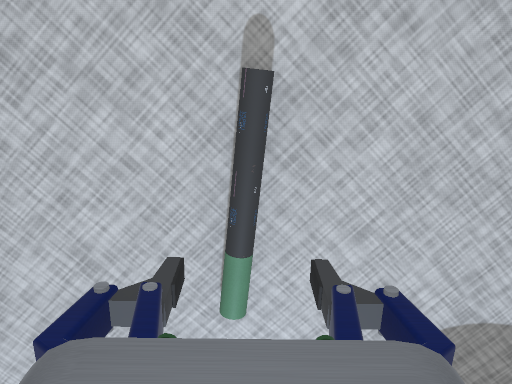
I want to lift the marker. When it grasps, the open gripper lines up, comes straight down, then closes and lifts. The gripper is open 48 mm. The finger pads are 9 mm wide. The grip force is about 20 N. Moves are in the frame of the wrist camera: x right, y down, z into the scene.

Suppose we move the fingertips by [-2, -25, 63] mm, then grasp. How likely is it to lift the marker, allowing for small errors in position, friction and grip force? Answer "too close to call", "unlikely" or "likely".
too close to call

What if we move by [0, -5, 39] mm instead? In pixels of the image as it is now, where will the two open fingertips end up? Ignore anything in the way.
[199, 242] and [299, 244]

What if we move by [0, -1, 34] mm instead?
[197, 250] and [300, 252]

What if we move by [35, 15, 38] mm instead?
[272, 284] and [372, 285]

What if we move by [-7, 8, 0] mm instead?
[166, 288] and [292, 290]
